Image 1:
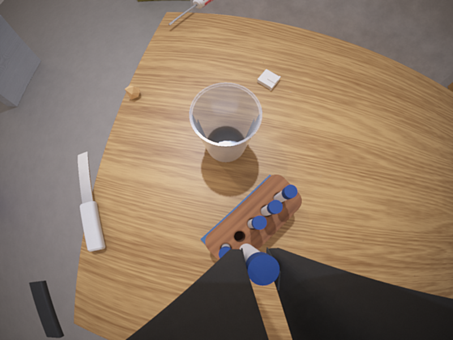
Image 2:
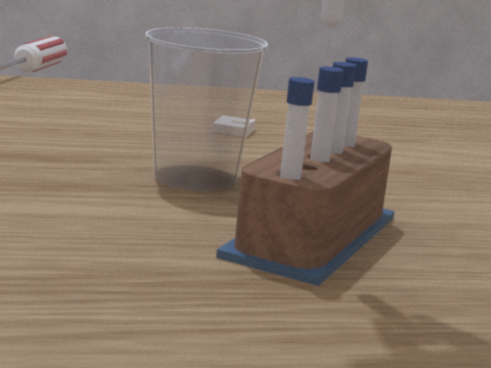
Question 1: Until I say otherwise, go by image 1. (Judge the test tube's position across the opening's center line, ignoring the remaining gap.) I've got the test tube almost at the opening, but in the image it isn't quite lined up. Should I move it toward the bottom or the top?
top
